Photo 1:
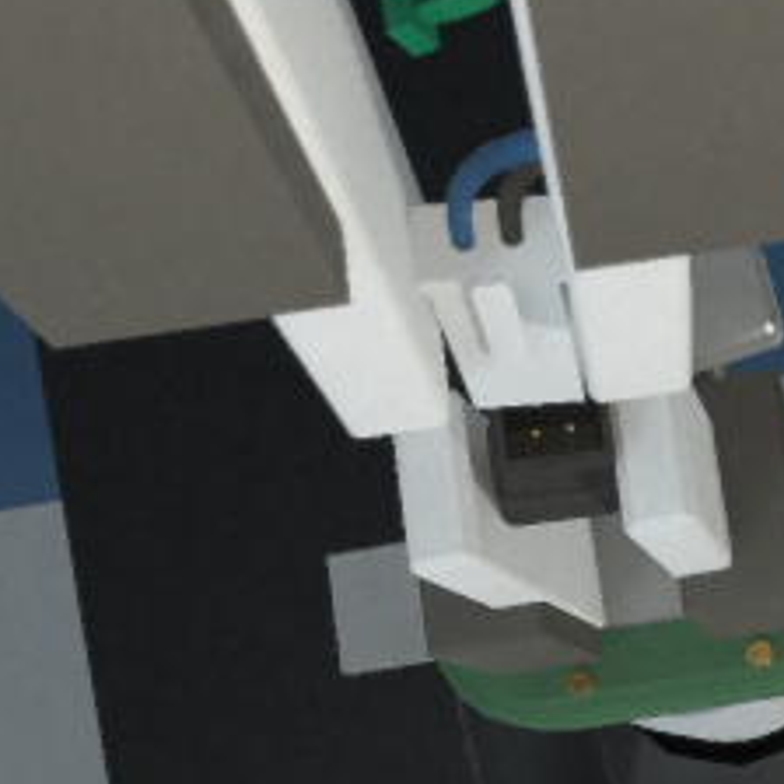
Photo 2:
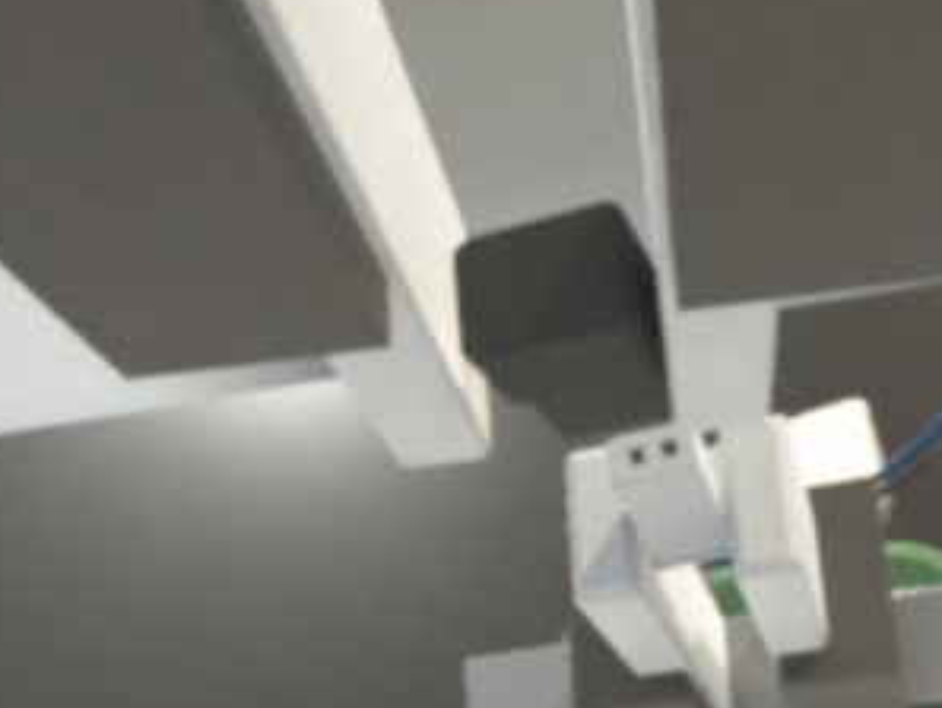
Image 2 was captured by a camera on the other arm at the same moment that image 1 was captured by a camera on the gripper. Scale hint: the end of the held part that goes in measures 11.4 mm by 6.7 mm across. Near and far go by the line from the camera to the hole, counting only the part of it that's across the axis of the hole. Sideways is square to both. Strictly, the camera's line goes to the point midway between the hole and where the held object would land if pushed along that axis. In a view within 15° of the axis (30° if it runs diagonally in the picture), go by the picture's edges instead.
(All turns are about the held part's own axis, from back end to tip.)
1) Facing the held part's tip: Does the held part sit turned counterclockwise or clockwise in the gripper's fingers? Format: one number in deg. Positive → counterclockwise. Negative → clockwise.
4
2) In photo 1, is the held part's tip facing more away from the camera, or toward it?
away
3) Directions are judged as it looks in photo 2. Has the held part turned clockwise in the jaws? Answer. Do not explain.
no
